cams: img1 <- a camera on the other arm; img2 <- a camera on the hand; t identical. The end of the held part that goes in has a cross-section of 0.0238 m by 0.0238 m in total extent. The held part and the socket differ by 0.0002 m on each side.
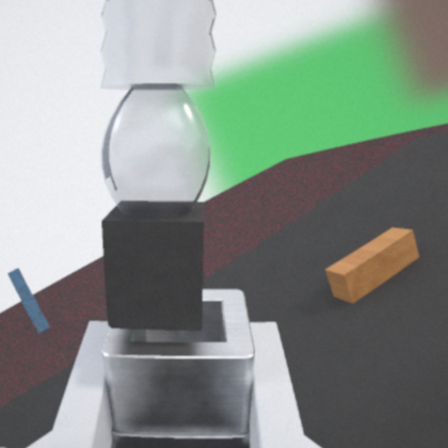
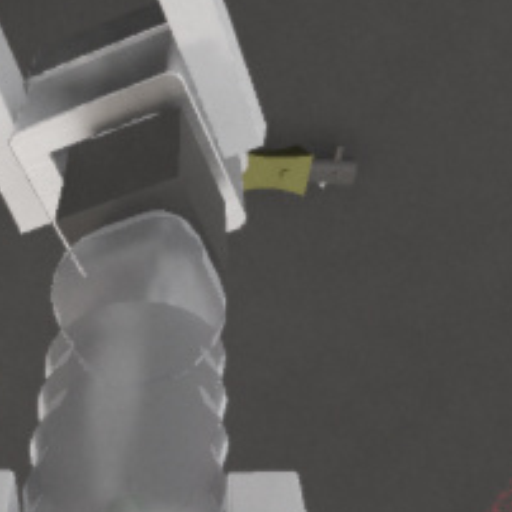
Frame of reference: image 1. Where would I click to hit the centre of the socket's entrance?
x=180, y=318
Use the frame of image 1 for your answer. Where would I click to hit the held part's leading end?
x=159, y=310
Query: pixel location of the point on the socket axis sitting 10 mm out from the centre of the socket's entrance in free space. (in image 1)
x=179, y=286
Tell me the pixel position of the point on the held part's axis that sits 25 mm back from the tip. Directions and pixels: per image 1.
x=157, y=222
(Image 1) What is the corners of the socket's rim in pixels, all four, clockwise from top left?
x=143, y=298, x=221, y=299, x=225, y=341, x=132, y=340
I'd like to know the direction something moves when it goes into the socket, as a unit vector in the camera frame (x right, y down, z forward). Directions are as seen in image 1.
[0.00, 0.95, 0.32]
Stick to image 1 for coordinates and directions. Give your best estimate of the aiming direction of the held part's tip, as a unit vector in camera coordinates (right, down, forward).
[-0.02, 0.96, 0.28]
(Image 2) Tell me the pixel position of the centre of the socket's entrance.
x=128, y=181
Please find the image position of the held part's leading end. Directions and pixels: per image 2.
x=149, y=171
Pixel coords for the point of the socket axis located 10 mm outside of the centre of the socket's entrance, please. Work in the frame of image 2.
x=125, y=205
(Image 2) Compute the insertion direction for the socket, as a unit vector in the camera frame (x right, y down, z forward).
[0.03, -0.56, 0.83]
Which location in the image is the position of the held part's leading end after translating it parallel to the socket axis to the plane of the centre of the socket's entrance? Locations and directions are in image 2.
x=149, y=164
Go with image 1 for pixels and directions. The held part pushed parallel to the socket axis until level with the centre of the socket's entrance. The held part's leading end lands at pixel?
x=159, y=321
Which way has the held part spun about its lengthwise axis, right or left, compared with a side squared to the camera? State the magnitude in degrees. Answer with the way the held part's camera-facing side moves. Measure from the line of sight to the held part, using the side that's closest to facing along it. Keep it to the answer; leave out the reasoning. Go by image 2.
27 degrees left
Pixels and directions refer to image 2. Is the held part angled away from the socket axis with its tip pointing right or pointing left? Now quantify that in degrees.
1 degree left
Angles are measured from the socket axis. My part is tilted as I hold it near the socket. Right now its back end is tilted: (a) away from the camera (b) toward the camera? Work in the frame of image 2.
a
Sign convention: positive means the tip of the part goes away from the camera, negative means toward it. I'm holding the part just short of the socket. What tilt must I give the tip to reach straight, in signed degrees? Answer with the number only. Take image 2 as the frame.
3
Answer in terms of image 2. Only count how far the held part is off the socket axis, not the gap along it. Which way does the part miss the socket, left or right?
right
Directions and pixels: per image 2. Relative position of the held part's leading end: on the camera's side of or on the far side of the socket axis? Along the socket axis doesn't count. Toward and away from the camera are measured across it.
camera's side
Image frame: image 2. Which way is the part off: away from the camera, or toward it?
toward
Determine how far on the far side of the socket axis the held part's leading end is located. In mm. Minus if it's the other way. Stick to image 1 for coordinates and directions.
-2
